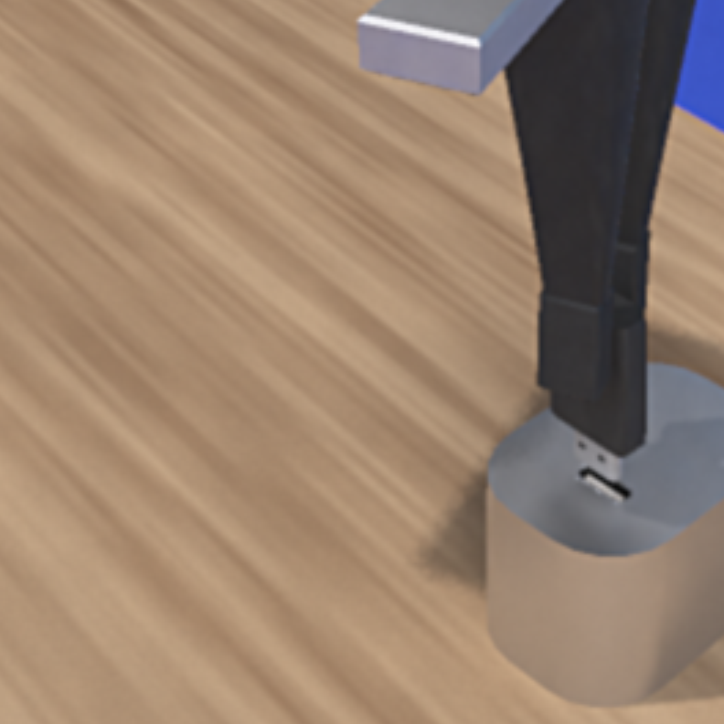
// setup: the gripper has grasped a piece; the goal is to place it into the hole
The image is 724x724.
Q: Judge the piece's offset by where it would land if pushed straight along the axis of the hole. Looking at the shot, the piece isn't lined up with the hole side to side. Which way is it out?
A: Left
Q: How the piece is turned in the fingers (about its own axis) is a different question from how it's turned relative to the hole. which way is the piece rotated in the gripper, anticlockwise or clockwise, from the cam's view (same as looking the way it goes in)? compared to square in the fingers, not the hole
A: clockwise
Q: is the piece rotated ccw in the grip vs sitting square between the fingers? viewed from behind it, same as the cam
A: no
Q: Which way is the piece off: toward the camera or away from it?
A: Away from the camera, 0.9 mm.
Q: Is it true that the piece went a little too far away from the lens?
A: Yes
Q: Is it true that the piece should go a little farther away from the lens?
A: No
